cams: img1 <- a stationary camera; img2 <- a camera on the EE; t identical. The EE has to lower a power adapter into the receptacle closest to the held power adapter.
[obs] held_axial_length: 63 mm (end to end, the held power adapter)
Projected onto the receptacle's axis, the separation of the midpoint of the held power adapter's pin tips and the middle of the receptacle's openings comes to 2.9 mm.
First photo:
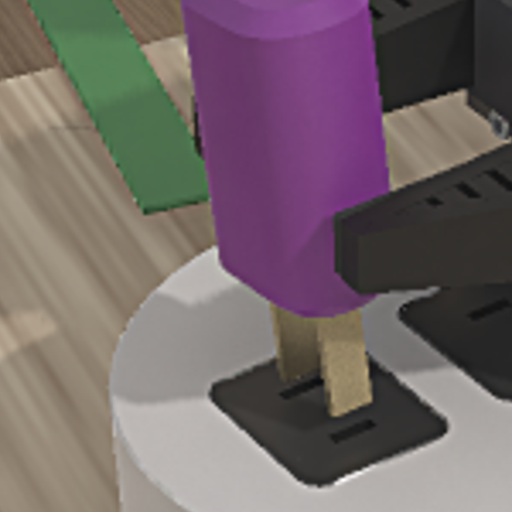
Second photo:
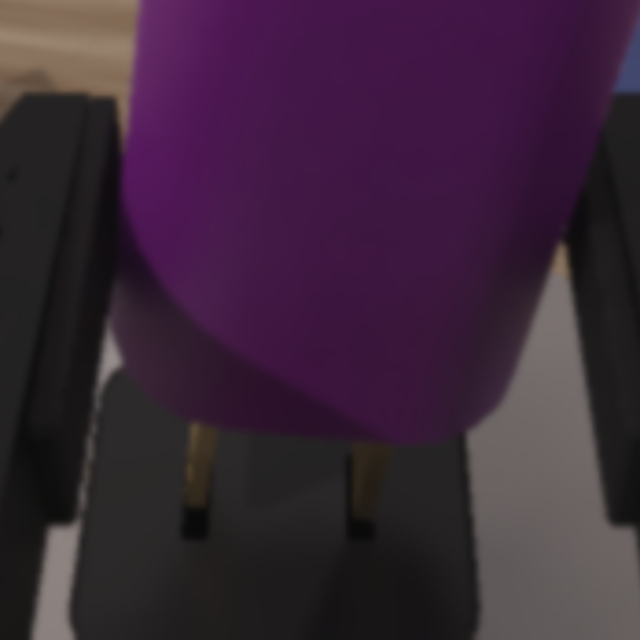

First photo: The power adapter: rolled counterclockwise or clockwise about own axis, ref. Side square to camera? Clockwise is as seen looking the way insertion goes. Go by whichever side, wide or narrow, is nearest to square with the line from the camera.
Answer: Counterclockwise

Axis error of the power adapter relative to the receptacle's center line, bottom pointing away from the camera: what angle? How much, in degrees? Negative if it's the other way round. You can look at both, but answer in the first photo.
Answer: -5

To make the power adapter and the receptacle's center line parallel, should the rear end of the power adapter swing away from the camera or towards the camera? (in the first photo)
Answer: Towards

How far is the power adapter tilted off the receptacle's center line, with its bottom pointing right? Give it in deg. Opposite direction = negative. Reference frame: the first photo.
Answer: 4

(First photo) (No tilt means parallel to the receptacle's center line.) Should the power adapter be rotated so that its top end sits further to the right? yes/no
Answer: yes

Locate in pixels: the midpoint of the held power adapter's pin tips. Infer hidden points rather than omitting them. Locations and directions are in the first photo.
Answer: (325, 392)

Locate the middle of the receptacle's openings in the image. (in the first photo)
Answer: (327, 409)

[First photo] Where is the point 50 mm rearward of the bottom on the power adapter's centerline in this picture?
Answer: (282, 69)

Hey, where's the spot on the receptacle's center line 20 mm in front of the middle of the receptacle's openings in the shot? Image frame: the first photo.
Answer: (320, 291)

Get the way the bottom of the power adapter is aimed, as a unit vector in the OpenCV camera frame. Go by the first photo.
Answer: [0.13, 0.87, 0.47]

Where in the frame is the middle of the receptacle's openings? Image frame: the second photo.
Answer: (278, 495)

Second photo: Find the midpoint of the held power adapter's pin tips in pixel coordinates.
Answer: (280, 474)

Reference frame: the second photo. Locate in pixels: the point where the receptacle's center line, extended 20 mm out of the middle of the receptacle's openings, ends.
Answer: (281, 339)

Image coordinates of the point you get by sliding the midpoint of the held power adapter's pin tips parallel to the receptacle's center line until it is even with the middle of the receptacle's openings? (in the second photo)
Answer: (279, 495)

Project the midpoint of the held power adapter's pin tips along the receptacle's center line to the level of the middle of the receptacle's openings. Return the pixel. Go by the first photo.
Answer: (326, 409)
